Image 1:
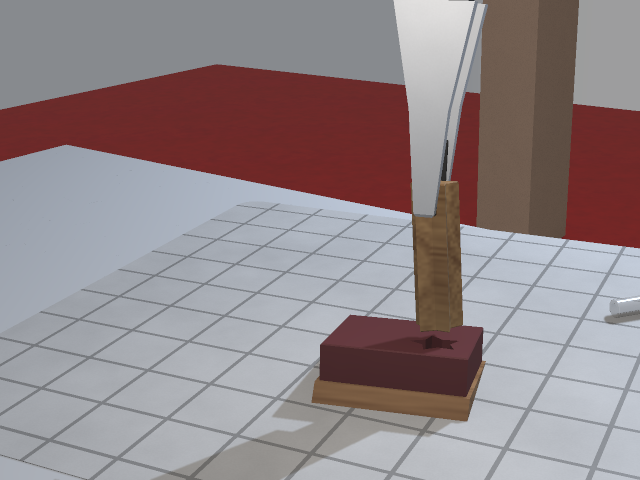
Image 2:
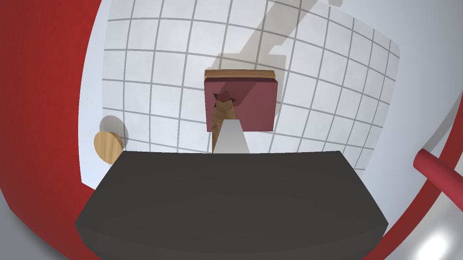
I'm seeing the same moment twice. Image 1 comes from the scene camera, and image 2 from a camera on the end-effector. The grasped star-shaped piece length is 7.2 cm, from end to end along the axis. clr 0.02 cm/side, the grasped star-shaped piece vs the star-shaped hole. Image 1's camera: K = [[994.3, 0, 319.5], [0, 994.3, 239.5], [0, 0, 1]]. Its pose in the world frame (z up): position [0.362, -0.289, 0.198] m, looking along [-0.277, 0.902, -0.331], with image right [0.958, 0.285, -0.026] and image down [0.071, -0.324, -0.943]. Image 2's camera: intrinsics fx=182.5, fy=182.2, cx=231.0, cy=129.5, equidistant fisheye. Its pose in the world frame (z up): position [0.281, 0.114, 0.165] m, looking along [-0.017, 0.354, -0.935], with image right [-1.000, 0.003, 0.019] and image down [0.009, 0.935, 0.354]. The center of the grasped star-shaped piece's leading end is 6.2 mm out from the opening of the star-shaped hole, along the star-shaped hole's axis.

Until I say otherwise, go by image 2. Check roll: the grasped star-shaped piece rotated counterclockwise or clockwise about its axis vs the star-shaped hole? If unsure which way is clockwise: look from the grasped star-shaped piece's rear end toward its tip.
Clockwise

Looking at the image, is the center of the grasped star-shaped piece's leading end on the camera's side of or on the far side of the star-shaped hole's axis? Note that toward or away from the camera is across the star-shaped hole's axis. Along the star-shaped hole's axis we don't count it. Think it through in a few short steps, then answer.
Image 2: tip at [223, 109], star-shaped hole at [223, 100]
Image 1: tip at [438, 327], star-shaped hole at [435, 343]
Let g be the gap along the axis, d the offset away from image 2's camera, and s the offset to the right in image 2
s ≈ 0.6 mm
In image 2 it looks 8.4 mm out along the axis: 0.34 g + 0.94 d = 8.4
In image 1 it looks 7.9 mm out along the axis: 0.96 g + 0.29 d + 0.07 s = 7.9
Solving: g = 6.2 mm, d = 6.7 mm
Final answer: Far side

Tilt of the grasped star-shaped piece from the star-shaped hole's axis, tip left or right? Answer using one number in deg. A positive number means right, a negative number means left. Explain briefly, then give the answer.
Tip at [223, 109]
20 mm back along its center line: [225, 117]
If it were straight, that would be at [223, 117]
The difference has a component of 1.7 px right
At about 1.14 px/mm, that's 1.7 / 1.14 = 1.5 mm
Its rear end leans asin(1.5 / 20) = 4° that way, so its tip points left
Final answer: -4

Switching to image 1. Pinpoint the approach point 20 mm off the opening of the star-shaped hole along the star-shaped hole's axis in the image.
[437, 303]

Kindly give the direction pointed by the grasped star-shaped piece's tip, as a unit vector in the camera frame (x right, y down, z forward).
[0.06, 0.98, 0.17]

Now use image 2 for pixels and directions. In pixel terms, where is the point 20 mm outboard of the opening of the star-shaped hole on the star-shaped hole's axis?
[223, 108]

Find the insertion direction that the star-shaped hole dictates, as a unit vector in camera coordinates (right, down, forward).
[-0.02, -0.48, 0.87]

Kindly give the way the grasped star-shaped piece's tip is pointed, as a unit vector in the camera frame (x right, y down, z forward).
[-0.09, -0.49, 0.87]

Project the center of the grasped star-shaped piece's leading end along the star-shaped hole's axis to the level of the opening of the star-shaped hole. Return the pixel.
[223, 106]

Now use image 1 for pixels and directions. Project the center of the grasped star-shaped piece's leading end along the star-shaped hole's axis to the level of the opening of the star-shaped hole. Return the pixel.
[437, 339]
